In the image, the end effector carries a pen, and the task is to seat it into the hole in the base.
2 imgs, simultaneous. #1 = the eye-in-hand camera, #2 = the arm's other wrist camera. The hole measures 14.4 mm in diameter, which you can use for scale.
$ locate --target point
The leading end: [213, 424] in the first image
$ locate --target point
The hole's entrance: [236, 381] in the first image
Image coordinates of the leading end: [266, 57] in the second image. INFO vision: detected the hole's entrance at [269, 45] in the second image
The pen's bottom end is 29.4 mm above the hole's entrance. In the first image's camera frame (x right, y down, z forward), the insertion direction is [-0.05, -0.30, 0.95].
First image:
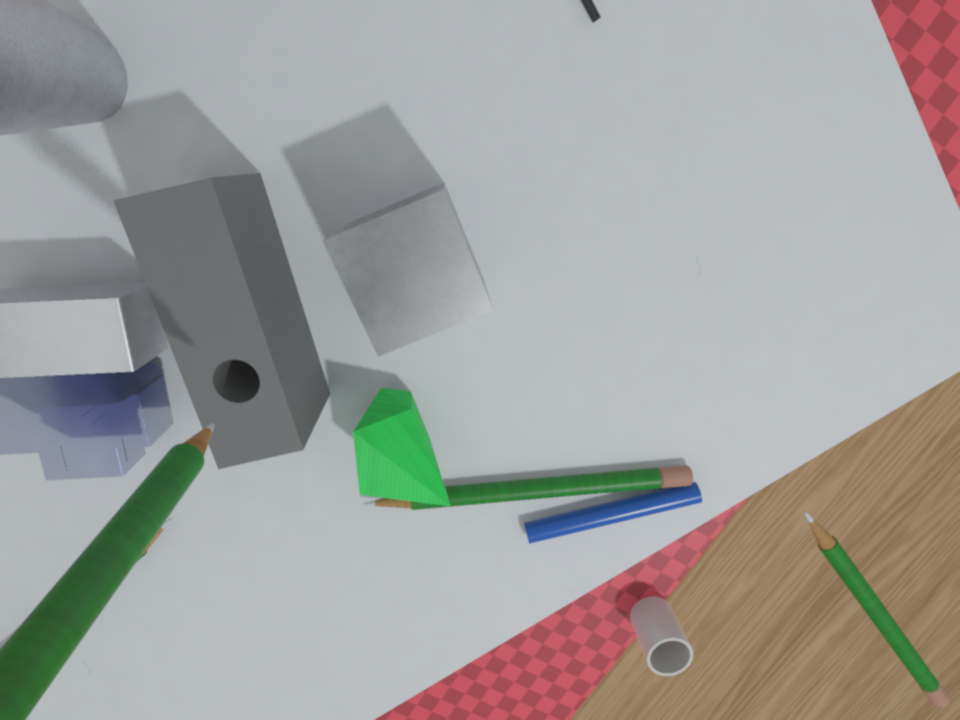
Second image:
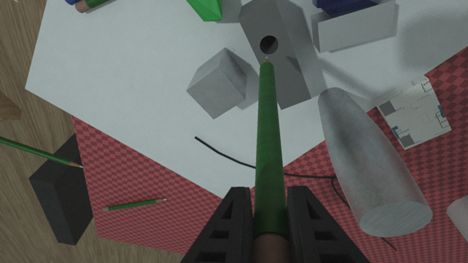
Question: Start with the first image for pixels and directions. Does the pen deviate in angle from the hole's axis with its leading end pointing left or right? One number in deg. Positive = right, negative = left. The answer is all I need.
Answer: -1
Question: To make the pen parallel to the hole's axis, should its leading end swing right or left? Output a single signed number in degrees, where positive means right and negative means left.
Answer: +1
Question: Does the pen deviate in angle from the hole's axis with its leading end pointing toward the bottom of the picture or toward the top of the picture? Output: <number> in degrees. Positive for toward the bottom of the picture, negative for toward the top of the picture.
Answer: -1
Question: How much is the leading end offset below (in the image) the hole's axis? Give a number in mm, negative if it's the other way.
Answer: +1.8
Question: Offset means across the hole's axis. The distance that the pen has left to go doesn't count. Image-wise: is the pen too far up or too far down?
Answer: Too far down
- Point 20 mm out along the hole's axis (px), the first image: [214, 405]
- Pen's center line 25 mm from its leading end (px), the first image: [178, 469]
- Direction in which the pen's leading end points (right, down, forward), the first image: [-0.07, -0.32, 0.94]
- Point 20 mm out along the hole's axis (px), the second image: [270, 54]
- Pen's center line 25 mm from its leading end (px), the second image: [266, 72]
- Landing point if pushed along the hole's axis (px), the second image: [265, 43]
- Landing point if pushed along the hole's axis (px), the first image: [245, 386]
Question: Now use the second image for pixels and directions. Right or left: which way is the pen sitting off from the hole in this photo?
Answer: left
